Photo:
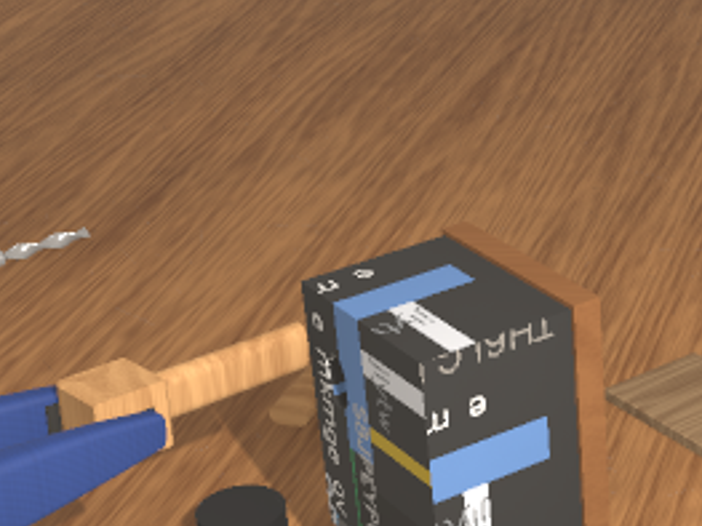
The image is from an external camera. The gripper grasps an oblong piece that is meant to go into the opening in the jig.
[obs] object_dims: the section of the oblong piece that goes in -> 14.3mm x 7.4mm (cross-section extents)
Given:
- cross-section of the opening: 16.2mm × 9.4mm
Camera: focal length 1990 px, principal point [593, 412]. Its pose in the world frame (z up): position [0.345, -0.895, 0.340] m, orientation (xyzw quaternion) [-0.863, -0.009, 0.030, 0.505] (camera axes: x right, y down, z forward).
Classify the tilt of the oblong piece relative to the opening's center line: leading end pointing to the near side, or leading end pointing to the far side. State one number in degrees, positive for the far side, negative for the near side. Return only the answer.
9
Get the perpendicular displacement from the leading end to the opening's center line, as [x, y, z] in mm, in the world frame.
[11.7, -14.8, -4.8]
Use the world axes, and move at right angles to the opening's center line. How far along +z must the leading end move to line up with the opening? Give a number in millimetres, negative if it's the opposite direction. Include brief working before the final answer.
Move toward the bottom of the picture ≈ 13.5 mm, along [0.31, -0.39, -0.87]
Move to the far side ≈ -14.0 mm, along [-0.54, 0.68, -0.50]
z: 13.5 × -0.87 + -14.0 × -0.5 = -4.7 mm
So: -4.7
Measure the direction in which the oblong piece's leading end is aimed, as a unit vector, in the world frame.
[0.68, 0.73, -0.06]
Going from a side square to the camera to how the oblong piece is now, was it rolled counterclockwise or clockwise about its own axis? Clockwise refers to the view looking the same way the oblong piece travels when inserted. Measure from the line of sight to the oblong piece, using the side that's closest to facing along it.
Clockwise
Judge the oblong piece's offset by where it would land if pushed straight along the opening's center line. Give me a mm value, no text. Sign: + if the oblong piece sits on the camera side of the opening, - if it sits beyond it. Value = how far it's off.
-14.0
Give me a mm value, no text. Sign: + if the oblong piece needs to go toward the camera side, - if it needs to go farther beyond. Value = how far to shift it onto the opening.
14.0
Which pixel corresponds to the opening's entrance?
[336, 382]
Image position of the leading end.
[300, 345]
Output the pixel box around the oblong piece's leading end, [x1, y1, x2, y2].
[291, 322, 308, 367]
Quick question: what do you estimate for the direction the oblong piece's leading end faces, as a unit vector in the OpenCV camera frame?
[0.71, -0.32, 0.63]
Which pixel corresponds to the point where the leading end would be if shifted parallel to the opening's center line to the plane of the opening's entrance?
[303, 344]
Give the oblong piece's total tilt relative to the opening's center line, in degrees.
10
